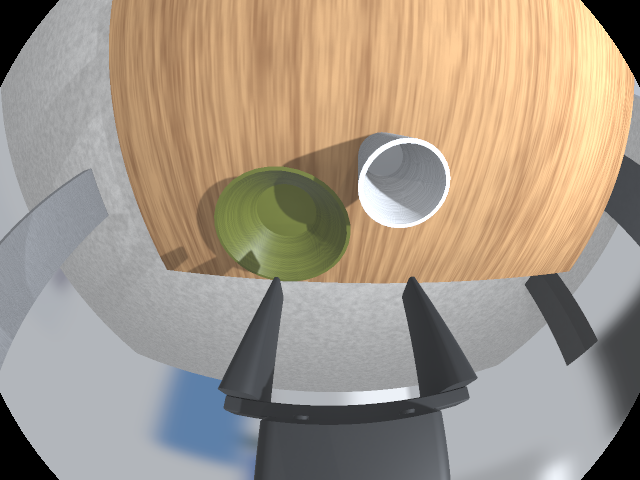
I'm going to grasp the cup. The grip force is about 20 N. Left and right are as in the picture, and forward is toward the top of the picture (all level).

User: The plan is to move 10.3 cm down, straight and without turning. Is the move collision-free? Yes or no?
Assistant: No

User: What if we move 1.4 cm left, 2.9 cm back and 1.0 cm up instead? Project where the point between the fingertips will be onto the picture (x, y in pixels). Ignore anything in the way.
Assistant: (316, 332)

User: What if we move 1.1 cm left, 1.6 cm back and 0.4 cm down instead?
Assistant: (322, 300)

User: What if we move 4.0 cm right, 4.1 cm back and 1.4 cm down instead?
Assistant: (394, 309)

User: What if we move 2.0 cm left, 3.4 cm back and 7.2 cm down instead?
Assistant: (313, 248)

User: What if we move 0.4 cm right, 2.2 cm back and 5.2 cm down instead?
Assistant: (344, 253)

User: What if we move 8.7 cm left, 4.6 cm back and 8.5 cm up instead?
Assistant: (183, 438)

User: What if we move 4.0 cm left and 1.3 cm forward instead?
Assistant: (261, 268)

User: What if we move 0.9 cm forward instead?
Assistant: (346, 277)
